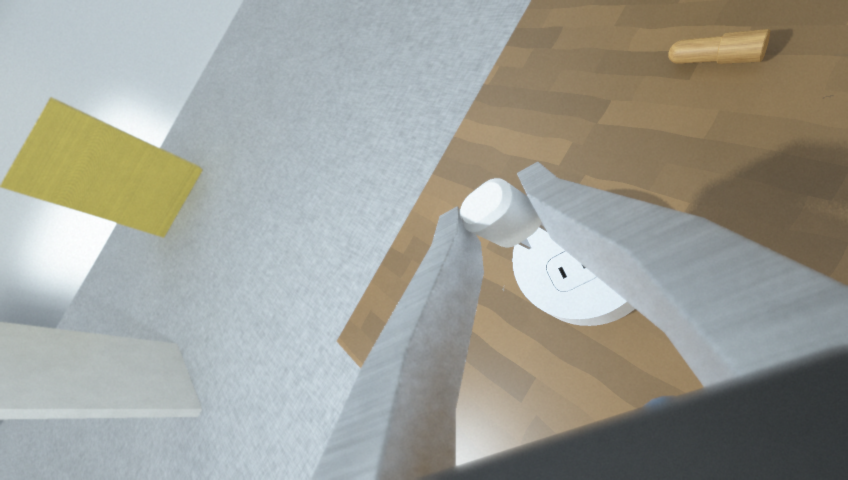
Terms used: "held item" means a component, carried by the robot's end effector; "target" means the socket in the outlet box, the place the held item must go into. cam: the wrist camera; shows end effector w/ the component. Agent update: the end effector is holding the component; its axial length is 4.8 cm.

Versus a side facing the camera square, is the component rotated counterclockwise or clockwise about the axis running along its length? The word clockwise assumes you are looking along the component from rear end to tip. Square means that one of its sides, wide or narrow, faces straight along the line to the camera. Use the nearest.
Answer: Clockwise
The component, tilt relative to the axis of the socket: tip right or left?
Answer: Right
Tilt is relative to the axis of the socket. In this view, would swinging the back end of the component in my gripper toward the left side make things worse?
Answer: Yes
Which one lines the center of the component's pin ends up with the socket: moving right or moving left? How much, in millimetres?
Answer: 0 mm
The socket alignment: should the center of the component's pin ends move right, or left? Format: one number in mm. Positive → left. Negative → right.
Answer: 0
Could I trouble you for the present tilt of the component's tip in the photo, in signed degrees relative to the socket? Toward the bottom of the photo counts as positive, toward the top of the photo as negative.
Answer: -3°
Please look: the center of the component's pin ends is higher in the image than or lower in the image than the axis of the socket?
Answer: Lower
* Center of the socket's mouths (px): (572, 267)
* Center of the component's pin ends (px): (539, 236)
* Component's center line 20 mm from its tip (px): (517, 224)
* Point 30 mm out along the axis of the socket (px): (555, 251)
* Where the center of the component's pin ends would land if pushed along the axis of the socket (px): (573, 269)
